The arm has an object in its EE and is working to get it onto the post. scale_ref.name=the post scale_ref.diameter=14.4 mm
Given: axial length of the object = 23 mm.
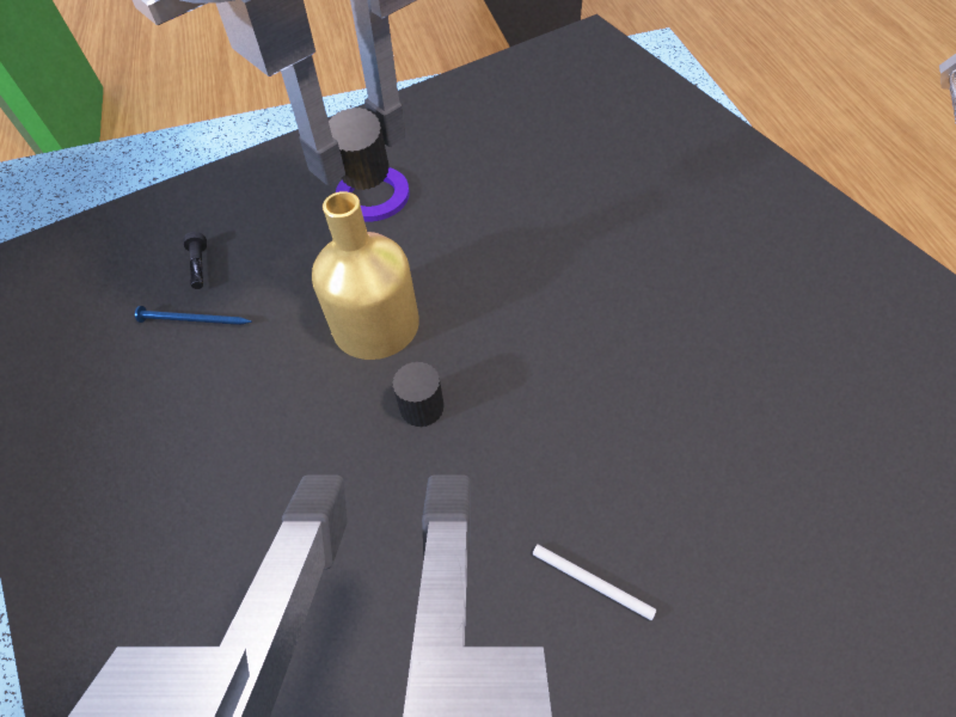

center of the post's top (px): x=340, y=203
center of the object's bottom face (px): x=364, y=168
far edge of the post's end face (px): x=338, y=191
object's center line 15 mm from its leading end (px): x=357, y=143
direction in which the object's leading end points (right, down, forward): [0.01, 0.37, 0.93]
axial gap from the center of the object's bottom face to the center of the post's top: 5 mm
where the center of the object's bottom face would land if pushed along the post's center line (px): x=366, y=178
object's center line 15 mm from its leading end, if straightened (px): x=356, y=137
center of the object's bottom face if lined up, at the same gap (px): x=338, y=194
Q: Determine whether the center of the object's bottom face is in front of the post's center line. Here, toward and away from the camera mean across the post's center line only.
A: no
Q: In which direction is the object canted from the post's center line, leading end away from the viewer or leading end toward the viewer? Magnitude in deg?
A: 12° away
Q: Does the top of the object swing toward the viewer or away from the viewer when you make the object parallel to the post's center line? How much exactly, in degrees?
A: 12° away
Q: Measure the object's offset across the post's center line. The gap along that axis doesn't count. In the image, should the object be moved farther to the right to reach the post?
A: No
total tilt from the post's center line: 12°
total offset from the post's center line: 17 mm
